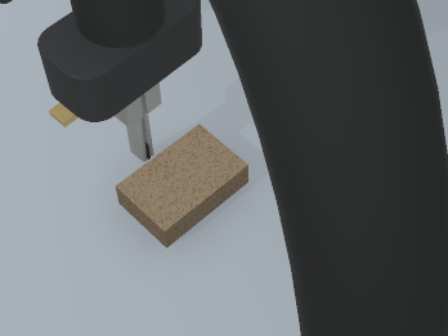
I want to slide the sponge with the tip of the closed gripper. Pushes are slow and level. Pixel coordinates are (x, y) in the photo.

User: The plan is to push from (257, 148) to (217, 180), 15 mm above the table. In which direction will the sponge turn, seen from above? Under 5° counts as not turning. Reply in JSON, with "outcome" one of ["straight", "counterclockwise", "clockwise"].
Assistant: {"outcome": "clockwise"}
